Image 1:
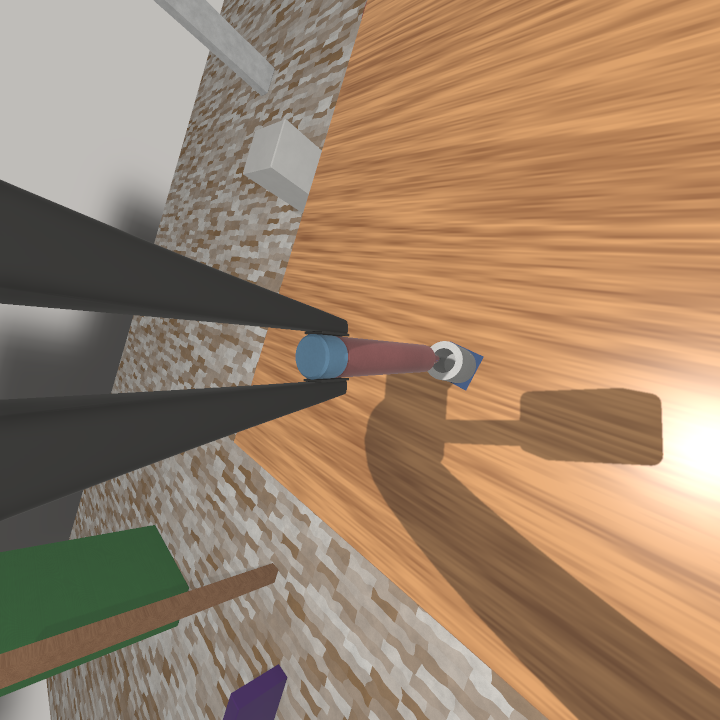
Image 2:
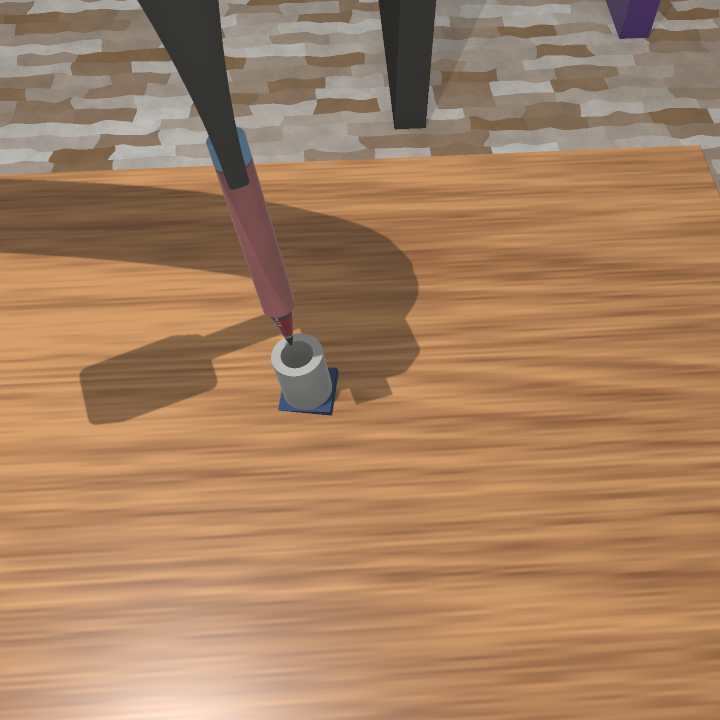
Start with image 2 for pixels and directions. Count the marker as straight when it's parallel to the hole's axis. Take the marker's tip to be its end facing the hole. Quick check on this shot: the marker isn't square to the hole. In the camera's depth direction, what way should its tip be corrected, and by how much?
Away from the camera, 7°

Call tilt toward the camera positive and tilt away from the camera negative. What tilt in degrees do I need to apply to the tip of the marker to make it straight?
-7°

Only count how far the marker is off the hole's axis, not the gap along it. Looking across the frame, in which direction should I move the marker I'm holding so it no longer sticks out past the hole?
To the right.
